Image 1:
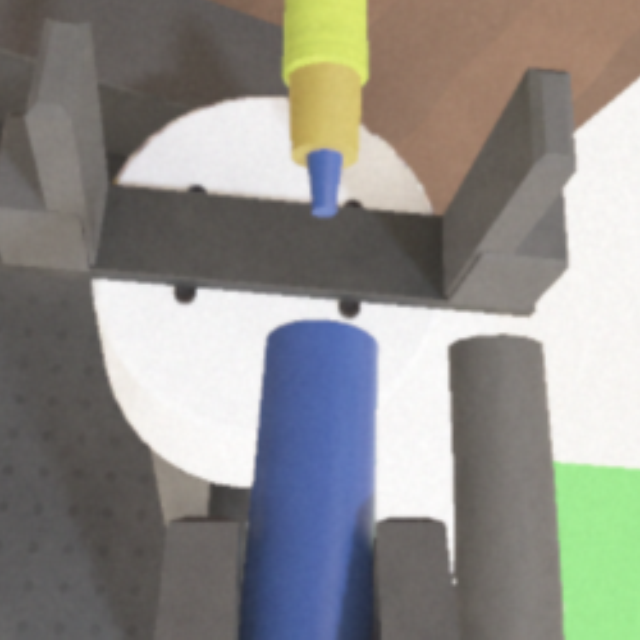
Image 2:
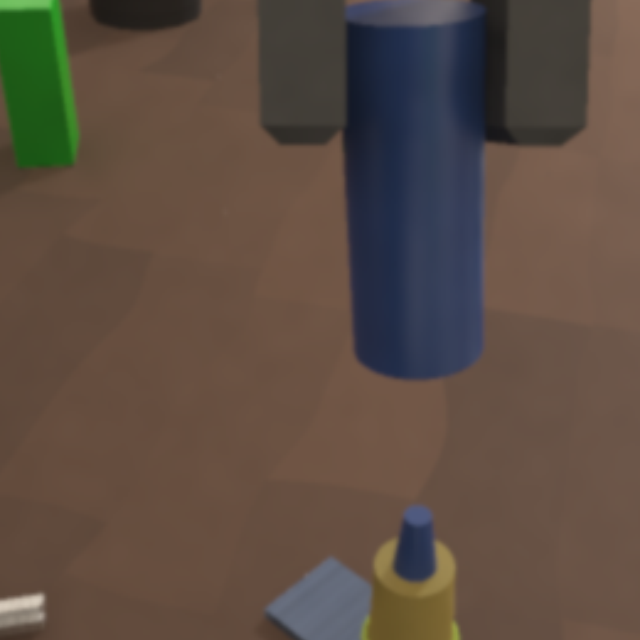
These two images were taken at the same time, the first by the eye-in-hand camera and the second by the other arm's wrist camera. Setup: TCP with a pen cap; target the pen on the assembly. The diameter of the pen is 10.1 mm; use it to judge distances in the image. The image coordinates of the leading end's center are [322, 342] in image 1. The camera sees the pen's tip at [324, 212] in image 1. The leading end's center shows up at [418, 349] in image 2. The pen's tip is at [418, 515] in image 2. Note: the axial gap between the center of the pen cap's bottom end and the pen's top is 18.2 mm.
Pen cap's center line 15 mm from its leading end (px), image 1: [314, 476]
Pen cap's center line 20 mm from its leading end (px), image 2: [414, 161]
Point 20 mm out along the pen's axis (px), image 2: [427, 367]
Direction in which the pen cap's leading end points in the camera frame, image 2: [0.03, 0.90, 0.44]
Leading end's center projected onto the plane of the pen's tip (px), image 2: [410, 480]
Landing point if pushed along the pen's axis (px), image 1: [323, 195]
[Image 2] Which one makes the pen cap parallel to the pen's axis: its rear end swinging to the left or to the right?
Right
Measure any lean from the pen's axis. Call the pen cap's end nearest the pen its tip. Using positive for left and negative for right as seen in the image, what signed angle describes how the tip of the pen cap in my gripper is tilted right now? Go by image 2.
-4°
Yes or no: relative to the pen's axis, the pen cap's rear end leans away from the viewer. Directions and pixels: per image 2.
Yes
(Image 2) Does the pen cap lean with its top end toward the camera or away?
away
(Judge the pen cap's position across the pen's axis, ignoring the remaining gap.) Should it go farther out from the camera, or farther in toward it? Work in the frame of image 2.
Farther in toward the camera, 5.3 mm.
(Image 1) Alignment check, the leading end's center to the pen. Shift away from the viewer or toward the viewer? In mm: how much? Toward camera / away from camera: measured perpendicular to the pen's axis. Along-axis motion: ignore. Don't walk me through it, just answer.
5.4 mm away
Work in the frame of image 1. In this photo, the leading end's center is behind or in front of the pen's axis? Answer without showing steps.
In front
